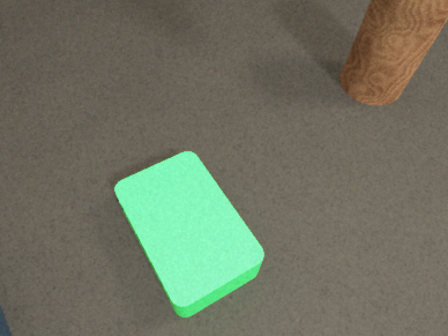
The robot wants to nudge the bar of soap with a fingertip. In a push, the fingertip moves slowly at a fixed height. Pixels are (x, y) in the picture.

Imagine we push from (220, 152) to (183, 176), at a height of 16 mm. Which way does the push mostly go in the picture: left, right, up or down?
left

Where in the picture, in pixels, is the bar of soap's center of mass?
(186, 228)

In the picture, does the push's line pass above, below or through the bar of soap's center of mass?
Above it

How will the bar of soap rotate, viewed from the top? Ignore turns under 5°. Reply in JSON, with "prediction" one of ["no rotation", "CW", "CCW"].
{"prediction": "CCW"}
